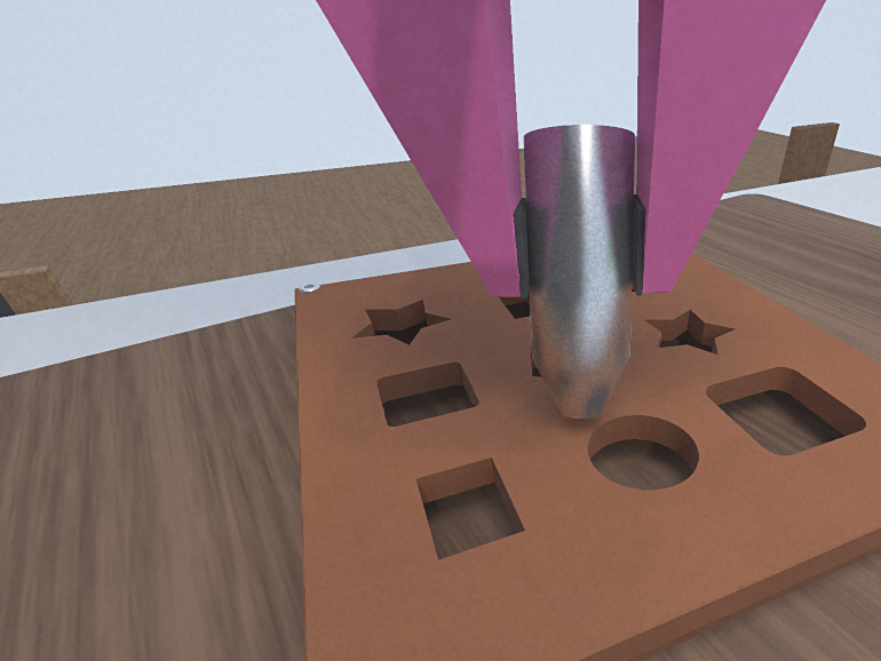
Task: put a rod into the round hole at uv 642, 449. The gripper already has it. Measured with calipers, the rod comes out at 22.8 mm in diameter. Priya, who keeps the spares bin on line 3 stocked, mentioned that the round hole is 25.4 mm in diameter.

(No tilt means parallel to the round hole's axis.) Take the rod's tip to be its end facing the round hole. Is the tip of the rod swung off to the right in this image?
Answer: Yes.

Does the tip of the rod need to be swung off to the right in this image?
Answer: No.

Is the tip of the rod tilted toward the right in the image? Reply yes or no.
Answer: yes

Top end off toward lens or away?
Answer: away

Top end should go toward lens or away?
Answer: toward

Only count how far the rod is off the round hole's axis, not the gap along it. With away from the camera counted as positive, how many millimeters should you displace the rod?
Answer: -8.8 mm

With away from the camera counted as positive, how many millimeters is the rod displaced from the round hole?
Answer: 8.8 mm

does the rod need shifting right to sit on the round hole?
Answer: yes

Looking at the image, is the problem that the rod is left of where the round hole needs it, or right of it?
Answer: It's left of it.
